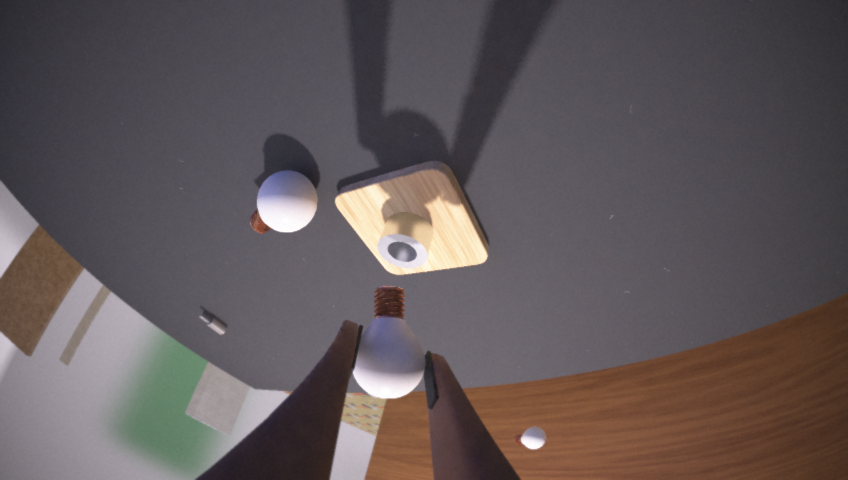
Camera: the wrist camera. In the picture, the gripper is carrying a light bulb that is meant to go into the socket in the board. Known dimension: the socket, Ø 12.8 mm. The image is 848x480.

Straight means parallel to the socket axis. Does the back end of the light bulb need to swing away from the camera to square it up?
No
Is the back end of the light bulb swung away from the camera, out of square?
Yes
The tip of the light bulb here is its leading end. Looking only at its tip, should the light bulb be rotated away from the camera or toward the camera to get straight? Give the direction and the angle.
Away from the camera, 15°
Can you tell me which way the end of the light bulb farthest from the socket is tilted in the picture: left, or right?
Right
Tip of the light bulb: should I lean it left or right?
Right.
